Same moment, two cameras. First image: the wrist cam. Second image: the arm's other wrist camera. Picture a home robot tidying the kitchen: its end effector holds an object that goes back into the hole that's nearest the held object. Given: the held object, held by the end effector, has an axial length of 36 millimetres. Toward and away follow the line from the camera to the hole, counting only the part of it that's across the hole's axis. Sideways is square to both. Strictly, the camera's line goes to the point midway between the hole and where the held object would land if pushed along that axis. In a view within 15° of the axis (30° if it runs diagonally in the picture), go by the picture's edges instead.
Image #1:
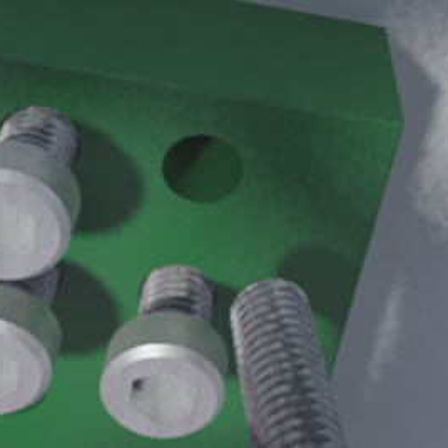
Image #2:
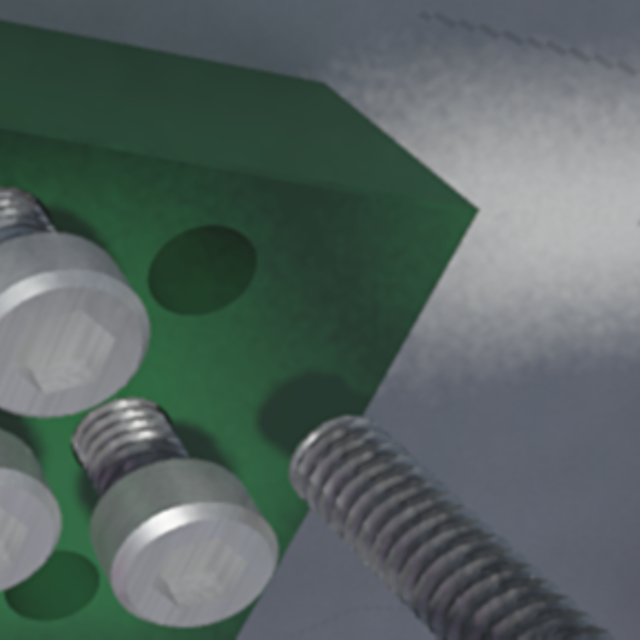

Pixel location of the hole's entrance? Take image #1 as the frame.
[202, 169]

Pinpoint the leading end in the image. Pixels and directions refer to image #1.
[269, 308]

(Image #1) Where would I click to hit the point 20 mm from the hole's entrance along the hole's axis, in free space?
[183, 301]

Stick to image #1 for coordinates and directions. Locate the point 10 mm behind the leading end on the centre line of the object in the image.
[285, 383]

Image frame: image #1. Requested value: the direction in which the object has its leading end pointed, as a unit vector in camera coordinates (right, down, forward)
[-0.18, -0.39, 0.90]

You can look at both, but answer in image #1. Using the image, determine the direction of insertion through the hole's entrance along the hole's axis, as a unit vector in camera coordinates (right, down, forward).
[-0.02, -0.41, 0.91]

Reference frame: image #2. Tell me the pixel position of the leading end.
[333, 455]

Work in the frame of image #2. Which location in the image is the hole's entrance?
[202, 271]

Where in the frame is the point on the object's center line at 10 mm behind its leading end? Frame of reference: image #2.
[436, 554]

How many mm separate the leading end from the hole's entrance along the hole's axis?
11 mm

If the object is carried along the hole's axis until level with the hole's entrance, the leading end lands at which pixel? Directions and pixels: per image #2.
[265, 366]

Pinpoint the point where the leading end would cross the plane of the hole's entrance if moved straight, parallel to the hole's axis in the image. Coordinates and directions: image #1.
[271, 241]

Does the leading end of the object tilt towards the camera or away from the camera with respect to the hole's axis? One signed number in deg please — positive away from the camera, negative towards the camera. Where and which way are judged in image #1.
2

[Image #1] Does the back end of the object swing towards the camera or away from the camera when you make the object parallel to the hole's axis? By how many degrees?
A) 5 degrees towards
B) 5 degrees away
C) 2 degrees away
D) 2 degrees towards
C

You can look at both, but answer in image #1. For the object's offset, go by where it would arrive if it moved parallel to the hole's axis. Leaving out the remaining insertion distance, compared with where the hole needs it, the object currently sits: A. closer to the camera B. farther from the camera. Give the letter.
B

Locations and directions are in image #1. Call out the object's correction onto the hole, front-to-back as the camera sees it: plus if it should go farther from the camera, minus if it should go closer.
-9 mm

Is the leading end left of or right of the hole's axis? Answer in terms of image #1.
right

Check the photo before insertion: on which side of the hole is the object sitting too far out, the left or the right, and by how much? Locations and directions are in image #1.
The right, 8 mm

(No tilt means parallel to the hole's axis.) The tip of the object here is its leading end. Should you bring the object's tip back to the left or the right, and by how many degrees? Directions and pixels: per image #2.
The right, 8°
